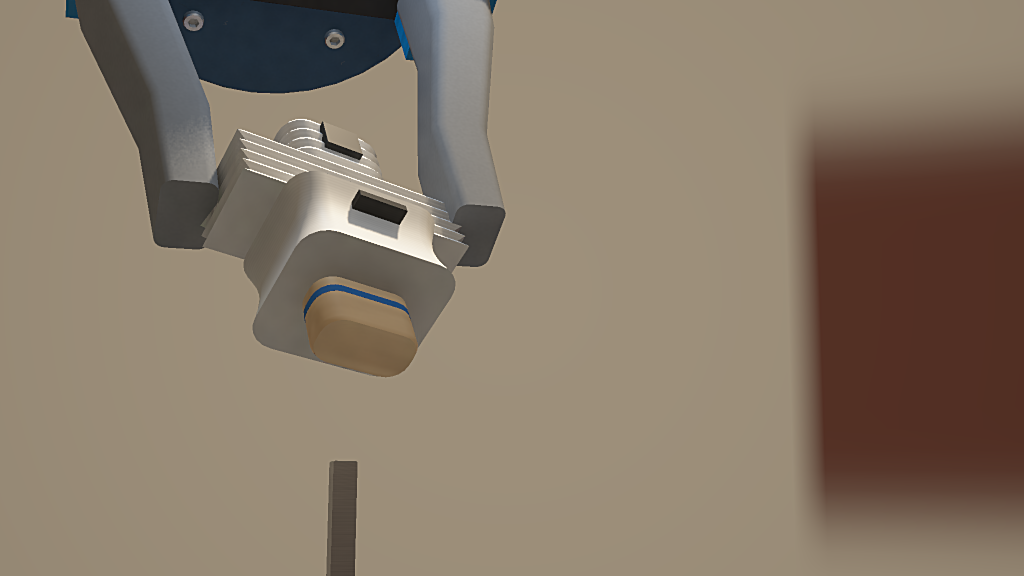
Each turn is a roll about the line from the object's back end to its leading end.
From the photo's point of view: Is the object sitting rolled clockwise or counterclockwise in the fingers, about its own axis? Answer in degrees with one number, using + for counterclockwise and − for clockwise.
-16

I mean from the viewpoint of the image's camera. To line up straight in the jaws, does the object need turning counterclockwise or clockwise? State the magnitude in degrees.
counterclockwise, 16°
